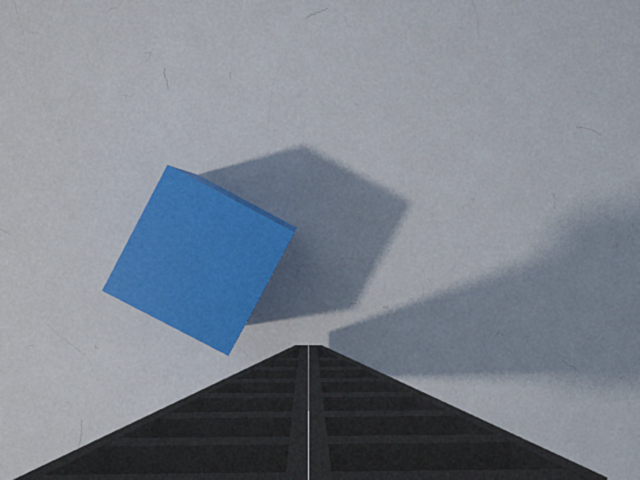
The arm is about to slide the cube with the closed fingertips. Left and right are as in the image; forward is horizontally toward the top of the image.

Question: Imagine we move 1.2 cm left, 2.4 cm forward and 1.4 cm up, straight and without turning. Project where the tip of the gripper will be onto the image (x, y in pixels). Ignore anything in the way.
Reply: (265, 298)

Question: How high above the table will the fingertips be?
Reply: 2.5 cm

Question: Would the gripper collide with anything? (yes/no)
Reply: yes
